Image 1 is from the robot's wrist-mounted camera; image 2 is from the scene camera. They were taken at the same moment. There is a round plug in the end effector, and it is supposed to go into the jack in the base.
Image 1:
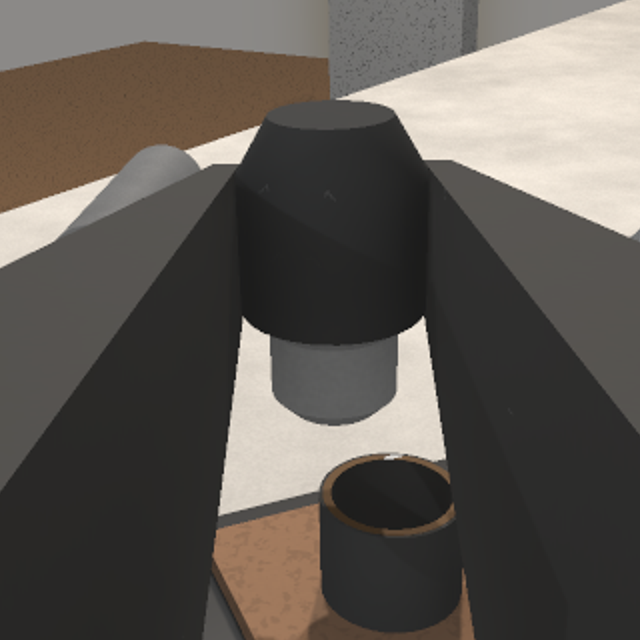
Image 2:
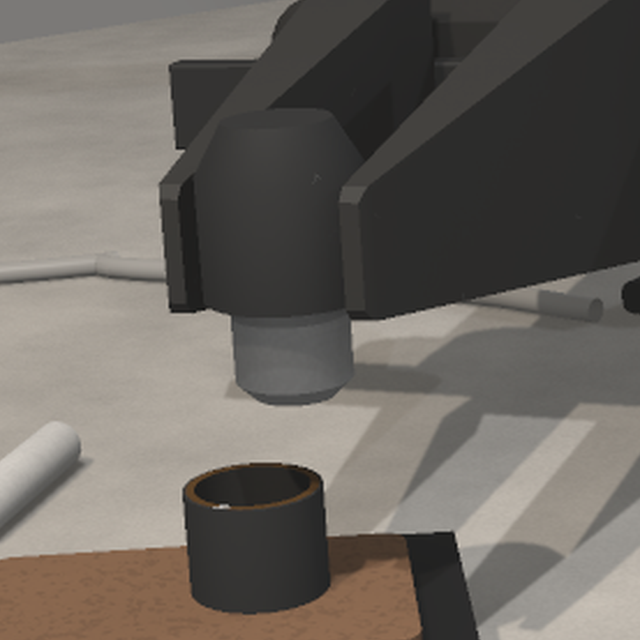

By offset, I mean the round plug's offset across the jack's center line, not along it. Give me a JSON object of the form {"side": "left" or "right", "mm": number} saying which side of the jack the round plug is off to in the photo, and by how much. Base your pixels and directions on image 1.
{"side": "left", "mm": 7.5}
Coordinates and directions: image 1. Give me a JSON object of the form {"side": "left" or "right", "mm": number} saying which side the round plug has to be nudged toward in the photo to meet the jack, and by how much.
{"side": "right", "mm": 7.5}
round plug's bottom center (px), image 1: (334, 403)
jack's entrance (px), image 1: (391, 492)
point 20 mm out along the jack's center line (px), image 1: (393, 359)
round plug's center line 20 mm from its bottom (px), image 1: (332, 259)
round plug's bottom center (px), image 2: (296, 393)
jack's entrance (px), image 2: (252, 486)
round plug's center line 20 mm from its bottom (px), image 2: (285, 251)
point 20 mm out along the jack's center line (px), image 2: (241, 348)
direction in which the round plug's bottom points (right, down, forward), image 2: [0.08, 0.97, 0.24]
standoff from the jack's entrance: 13.8 mm
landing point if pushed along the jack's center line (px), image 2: (303, 489)
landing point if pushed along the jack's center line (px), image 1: (335, 493)
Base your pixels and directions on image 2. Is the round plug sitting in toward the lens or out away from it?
in
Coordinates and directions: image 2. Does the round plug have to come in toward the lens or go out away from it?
out
